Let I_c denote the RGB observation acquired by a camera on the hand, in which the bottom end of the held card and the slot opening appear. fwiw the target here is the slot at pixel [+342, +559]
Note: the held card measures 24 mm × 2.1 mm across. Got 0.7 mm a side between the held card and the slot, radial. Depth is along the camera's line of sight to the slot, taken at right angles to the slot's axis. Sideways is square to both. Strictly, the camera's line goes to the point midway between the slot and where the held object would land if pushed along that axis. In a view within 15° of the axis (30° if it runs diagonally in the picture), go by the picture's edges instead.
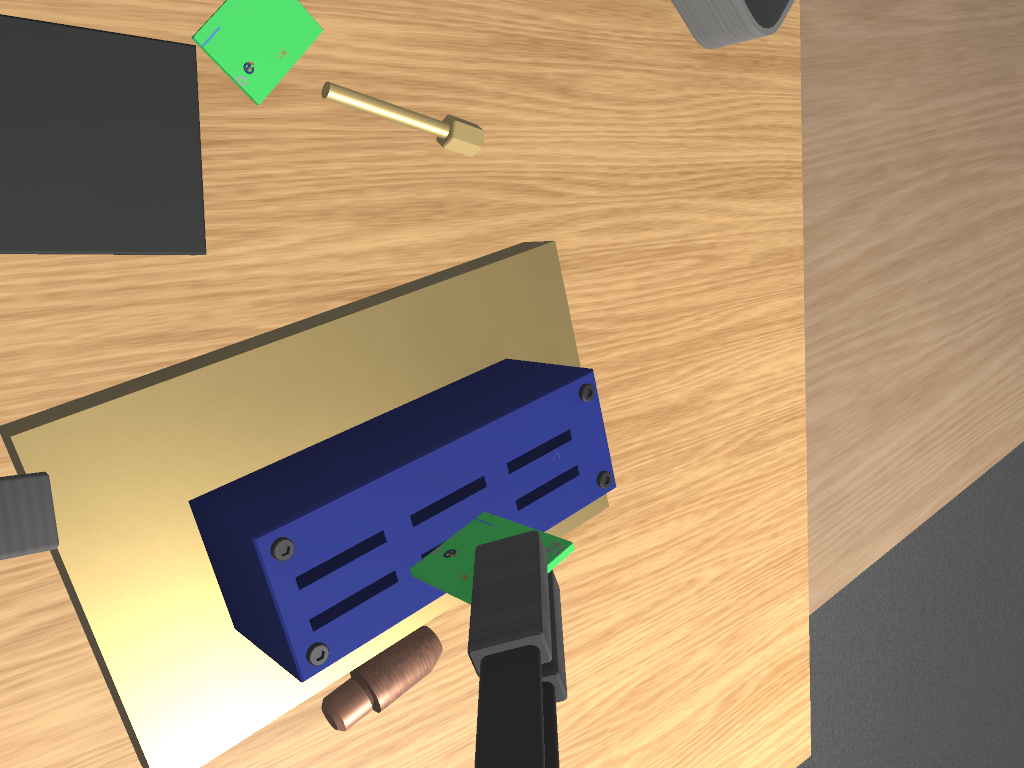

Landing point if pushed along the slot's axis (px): (402, 523)
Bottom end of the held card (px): (448, 542)
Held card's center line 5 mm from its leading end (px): (461, 547)
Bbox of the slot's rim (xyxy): [295, 529, 386, 590]
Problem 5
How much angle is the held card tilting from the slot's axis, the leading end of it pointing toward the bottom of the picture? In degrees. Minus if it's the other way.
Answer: 0
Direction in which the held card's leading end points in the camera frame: [-0.63, -0.10, 0.77]
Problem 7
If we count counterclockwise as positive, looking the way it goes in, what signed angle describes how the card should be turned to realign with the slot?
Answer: -8°
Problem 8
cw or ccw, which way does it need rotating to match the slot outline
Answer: cw
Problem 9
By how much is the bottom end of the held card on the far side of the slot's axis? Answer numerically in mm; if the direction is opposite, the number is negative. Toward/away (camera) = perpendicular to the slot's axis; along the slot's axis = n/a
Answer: 11.6
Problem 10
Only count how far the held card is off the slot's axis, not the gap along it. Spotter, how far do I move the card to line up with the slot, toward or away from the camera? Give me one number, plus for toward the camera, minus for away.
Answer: +11.6 mm
